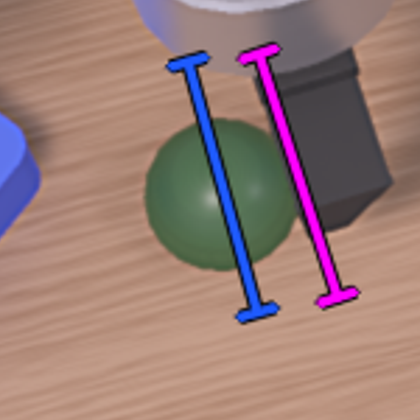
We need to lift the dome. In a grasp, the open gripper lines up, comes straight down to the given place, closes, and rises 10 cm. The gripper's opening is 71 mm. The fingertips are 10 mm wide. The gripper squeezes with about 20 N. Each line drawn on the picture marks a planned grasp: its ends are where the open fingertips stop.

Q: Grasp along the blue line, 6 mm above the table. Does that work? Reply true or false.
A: true
